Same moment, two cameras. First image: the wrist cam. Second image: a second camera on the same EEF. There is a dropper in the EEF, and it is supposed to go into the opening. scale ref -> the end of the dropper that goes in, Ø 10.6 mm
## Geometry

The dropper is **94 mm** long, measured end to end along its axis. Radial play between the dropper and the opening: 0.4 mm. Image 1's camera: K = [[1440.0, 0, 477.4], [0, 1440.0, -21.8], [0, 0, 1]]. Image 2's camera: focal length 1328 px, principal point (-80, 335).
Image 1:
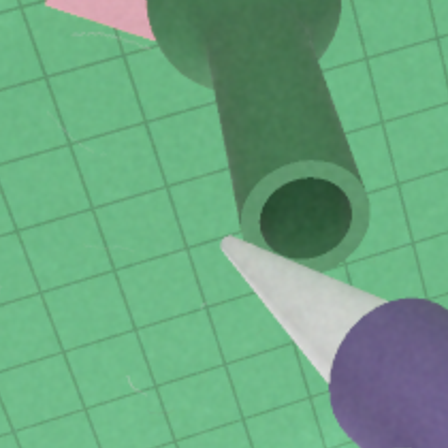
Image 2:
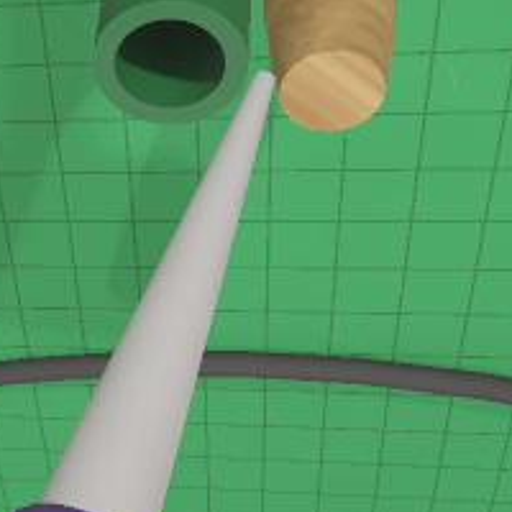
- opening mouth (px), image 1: (306, 218)
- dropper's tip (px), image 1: (229, 244)
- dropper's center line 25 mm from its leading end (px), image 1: (299, 297)
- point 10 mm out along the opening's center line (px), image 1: (318, 261)
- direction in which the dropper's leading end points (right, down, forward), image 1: [-0.44, -0.05, 0.89]
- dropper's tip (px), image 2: (264, 77)
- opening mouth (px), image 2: (169, 64)
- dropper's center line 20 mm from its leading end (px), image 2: (202, 240)
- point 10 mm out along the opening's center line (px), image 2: (163, 128)
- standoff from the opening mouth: 1.7 mm
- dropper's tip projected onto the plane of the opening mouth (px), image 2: (265, 67)
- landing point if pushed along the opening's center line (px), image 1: (228, 237)
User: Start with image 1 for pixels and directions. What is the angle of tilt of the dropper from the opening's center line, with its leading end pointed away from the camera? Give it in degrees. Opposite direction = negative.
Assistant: 14.2
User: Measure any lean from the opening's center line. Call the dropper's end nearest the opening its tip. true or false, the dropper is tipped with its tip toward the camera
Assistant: false
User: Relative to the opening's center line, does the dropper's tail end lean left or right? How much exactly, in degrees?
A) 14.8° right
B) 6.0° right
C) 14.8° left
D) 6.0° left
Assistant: A
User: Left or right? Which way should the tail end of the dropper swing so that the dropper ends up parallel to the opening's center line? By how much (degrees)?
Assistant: 14.8° left
